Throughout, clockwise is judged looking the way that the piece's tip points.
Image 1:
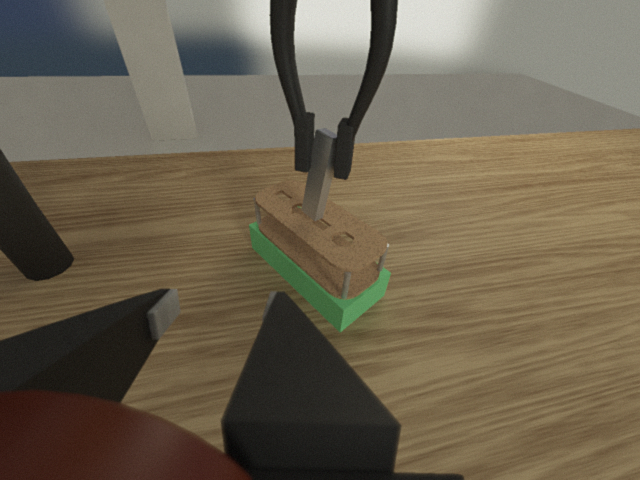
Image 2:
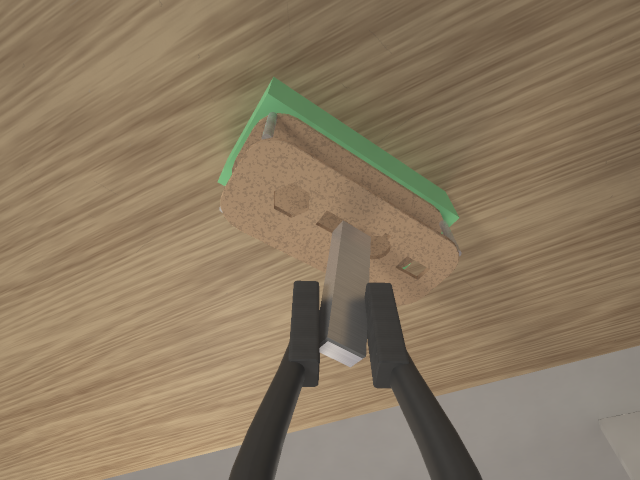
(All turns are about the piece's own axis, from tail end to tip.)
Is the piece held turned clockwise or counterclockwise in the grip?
Clockwise
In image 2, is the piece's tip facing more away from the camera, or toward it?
Away
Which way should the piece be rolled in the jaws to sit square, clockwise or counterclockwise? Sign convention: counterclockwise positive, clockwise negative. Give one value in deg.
30
